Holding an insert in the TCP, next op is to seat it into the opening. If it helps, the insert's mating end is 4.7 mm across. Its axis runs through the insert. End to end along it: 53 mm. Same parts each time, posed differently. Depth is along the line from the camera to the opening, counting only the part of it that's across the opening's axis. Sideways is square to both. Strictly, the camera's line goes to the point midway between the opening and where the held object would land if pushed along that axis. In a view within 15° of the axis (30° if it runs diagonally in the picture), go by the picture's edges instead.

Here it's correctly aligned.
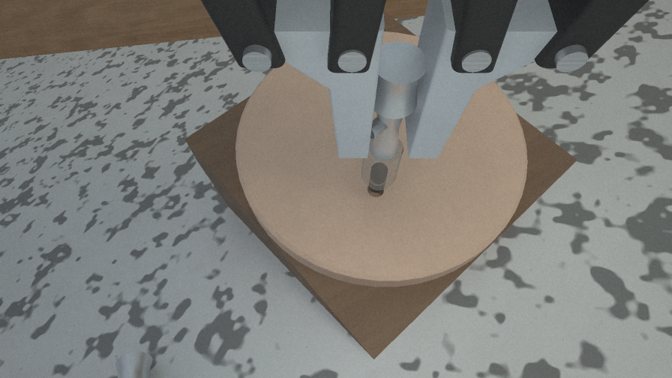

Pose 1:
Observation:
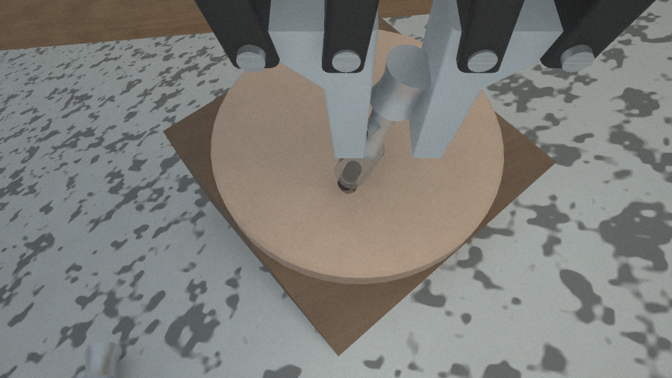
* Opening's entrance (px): (348,185)
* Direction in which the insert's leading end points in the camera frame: [-0.22, 0.41, 0.88]

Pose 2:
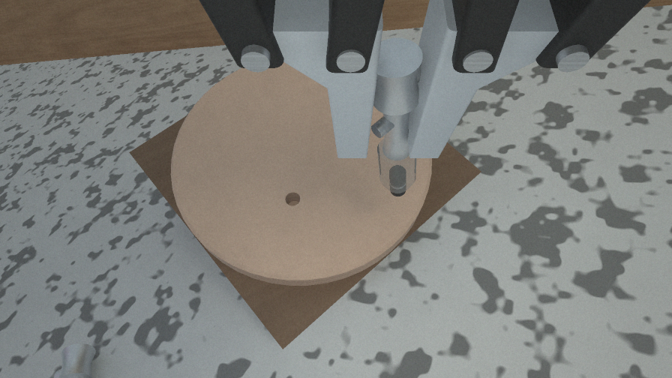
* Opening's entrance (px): (292,198)
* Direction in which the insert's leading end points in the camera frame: [0.14, 0.48, 0.87]

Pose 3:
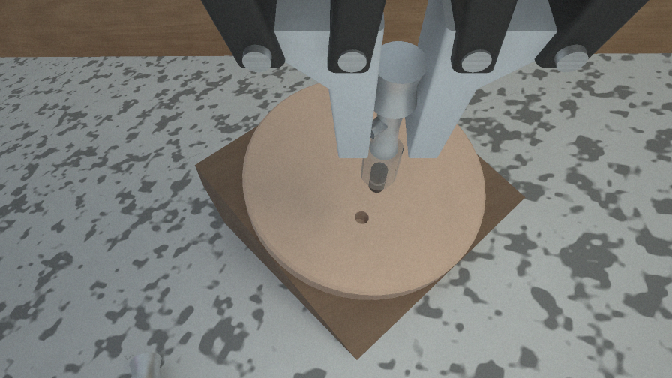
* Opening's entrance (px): (361,217)
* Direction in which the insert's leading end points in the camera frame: [0.00, 0.44, 0.90]

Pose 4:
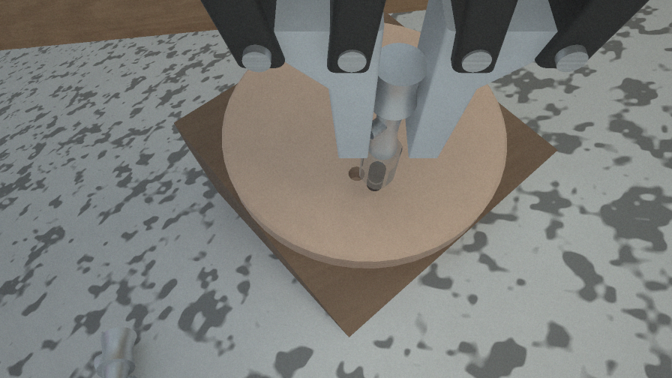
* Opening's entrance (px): (356,173)
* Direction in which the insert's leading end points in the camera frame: [-0.01, 0.42, 0.91]

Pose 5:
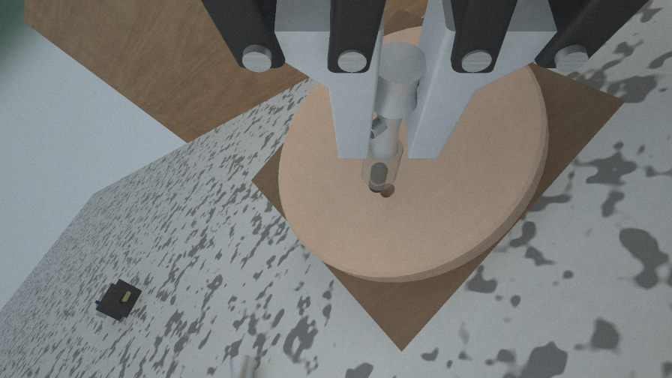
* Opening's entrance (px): (387,190)
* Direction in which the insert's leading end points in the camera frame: [0.00, 0.44, 0.90]

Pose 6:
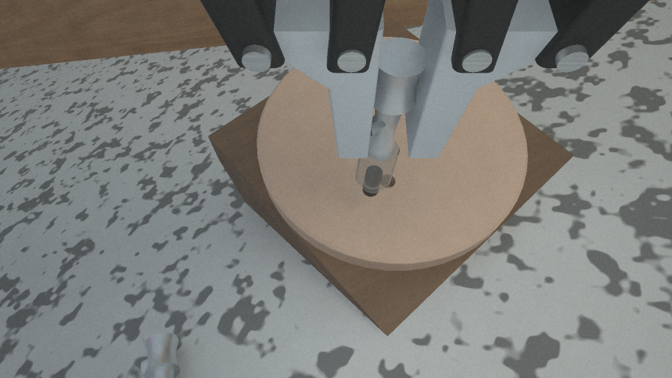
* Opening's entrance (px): (387,180)
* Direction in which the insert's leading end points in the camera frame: [-0.04, 0.48, 0.87]

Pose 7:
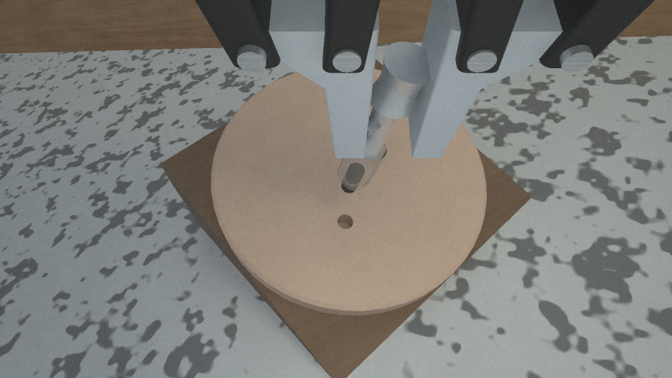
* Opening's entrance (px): (345,221)
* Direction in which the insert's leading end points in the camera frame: [-0.19, 0.44, 0.88]
